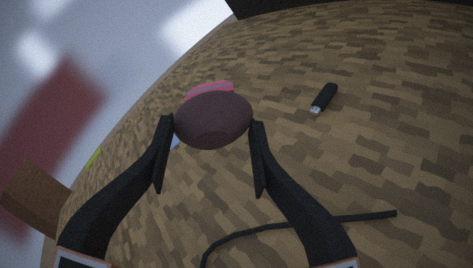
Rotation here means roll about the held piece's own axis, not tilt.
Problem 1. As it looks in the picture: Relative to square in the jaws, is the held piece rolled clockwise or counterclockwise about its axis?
Counterclockwise
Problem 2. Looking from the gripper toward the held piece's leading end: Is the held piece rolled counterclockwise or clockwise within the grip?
Counterclockwise
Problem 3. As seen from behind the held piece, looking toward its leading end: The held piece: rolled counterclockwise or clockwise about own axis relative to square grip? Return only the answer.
Counterclockwise
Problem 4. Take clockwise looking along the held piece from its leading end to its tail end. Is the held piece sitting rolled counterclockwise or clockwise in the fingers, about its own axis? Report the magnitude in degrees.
Clockwise, 18°
